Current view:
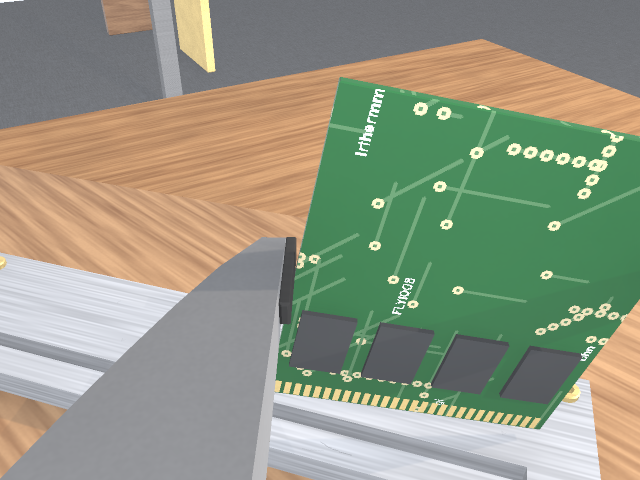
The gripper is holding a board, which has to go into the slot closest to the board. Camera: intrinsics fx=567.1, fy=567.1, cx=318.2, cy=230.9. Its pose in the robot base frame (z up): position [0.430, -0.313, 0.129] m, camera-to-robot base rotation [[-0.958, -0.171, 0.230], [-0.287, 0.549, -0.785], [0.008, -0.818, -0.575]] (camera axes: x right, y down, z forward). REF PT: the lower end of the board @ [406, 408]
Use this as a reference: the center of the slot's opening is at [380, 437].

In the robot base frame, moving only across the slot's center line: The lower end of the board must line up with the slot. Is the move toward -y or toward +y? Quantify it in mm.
2.9 mm +y

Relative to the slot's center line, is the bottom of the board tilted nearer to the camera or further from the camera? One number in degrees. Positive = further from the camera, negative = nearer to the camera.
0.7

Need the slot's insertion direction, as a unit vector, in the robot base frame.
[0.00, 0.00, -1.00]

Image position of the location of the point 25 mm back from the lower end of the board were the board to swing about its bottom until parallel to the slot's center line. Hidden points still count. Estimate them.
[419, 319]

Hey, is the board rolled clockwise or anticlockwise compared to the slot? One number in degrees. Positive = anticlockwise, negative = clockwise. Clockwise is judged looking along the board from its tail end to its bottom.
15.4

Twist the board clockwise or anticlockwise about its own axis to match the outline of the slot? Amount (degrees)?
15.4 degrees clockwise

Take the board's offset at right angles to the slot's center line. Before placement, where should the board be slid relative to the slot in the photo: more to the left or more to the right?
It should be slid more to the left.

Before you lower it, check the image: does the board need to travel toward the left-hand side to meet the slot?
Yes

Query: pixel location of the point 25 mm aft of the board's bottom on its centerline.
[446, 327]

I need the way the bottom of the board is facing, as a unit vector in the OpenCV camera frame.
[-0.19, 0.77, 0.61]

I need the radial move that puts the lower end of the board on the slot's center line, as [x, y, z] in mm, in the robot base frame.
[4.4, 2.9, 0.0]

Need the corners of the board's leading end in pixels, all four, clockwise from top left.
[273, 385], [533, 422], [535, 429], [272, 392]

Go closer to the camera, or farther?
Closer.

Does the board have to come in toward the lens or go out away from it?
in

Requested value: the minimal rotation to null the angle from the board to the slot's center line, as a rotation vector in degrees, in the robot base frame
[0, 11, 0]

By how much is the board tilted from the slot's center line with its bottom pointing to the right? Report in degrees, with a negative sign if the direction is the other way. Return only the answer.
-11.0

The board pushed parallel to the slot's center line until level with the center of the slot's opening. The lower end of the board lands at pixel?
[403, 430]

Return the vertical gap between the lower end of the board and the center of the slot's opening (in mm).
7.6
